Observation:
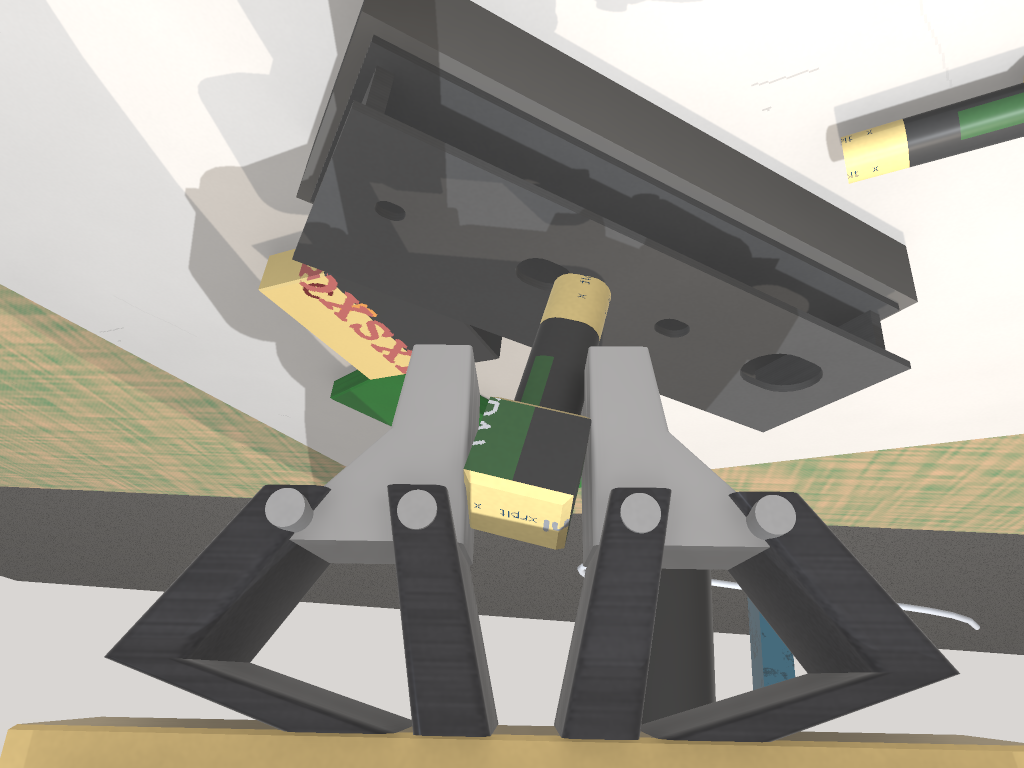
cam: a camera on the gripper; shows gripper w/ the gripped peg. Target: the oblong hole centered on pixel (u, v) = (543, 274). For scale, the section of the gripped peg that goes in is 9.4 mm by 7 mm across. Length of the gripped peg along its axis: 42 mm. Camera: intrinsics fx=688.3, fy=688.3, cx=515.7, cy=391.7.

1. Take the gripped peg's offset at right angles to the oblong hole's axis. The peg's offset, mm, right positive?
6.8 mm
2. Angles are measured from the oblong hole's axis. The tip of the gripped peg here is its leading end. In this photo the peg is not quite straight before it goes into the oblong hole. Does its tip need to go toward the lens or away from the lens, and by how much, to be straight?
Toward the lens, 12°
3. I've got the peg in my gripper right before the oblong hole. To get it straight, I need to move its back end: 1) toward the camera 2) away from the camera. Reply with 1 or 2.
2
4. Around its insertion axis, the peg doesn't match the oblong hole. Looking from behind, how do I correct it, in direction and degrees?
Clockwise by 29°
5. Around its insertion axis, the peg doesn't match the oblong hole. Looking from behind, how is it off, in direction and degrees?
Counter-clockwise by 29°
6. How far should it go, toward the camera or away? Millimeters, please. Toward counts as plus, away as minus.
-12.8 mm
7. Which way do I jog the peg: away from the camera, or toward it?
away
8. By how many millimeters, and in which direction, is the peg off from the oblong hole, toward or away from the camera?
12.8 mm toward the camera
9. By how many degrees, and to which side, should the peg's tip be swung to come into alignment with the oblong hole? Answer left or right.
9 degrees, left
